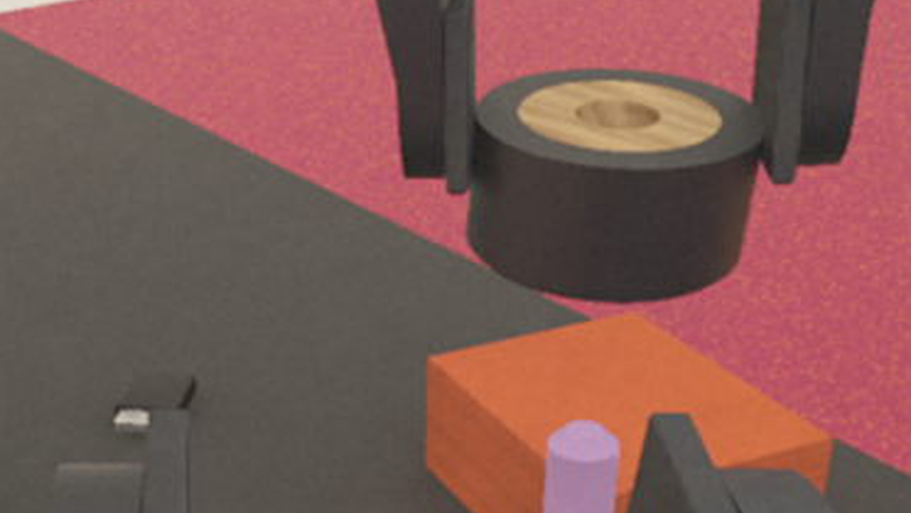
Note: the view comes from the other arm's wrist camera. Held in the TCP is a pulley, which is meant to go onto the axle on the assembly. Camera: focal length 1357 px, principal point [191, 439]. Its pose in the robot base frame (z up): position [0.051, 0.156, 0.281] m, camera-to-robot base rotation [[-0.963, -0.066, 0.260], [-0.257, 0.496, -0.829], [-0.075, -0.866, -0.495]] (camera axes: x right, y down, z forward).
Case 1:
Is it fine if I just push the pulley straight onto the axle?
Not yet. Swing the pulley's back end 3 degrees left and 3 degrees away from the camera, pivoting on its lower end. Shift the pulley 2.1 mm away from the camera. Then slide it straight on.
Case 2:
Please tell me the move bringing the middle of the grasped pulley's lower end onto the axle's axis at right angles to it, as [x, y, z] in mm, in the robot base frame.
[0.0, -2.1, 0.0]
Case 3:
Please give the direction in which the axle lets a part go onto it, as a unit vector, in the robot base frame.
[0.00, 0.00, -1.00]
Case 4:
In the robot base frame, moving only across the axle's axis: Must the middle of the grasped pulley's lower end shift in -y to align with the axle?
yes
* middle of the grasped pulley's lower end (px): [599, 244]
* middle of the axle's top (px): [584, 429]
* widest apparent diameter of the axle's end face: 38 px
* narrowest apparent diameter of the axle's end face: 18 px
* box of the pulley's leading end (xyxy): [466, 191, 739, 307]
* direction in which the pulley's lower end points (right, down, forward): [0.04, 0.83, 0.56]
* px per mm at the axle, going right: 9.0
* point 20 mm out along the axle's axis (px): [597, 268]
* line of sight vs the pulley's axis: 65 degrees
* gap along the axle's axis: 23.6 mm
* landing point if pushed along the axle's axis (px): [583, 438]
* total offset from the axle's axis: 2.1 mm
